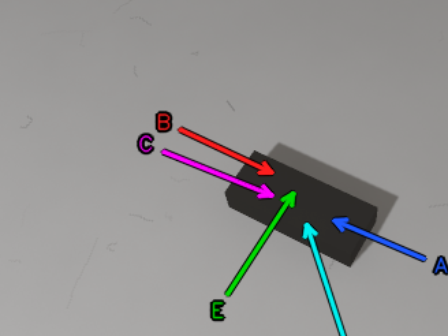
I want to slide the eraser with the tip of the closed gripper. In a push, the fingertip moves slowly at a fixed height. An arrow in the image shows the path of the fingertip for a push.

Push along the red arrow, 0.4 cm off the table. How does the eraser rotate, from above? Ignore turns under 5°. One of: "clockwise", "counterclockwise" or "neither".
clockwise

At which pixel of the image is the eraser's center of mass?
[300, 207]

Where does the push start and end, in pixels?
From [180, 129] to [271, 172]
